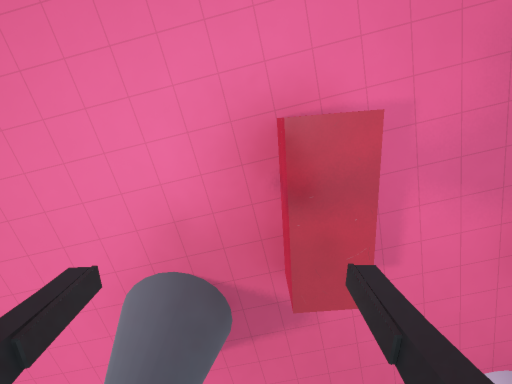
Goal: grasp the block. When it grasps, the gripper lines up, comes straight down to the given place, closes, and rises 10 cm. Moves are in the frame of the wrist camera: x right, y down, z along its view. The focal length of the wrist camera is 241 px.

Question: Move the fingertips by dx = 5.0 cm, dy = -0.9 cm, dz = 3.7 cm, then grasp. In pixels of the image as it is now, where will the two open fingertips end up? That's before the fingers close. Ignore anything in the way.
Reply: [258, 229] and [423, 228]

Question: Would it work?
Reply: No.
